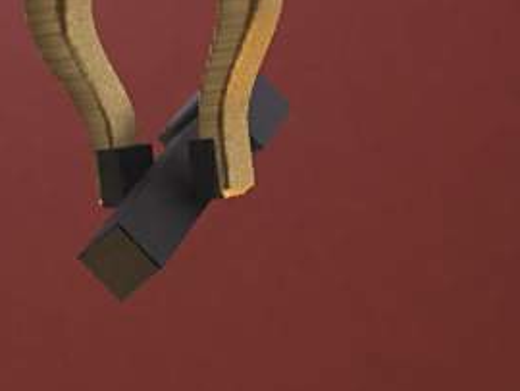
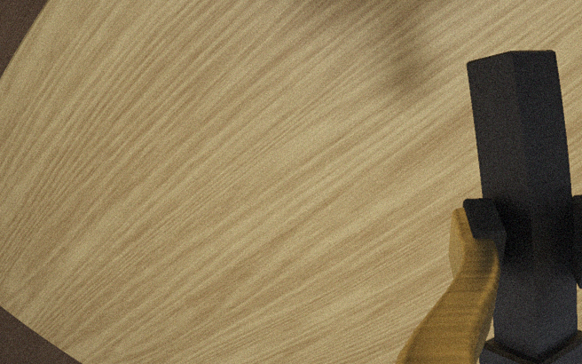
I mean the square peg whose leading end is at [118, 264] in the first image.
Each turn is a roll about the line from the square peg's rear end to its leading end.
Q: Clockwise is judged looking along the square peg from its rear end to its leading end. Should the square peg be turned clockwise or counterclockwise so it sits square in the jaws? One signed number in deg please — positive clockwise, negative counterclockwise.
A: -30.1

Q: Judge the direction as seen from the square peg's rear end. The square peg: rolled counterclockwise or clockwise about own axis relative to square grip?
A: clockwise

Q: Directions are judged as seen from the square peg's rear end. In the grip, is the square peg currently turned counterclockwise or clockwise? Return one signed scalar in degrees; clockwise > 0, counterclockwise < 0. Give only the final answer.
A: 30.1
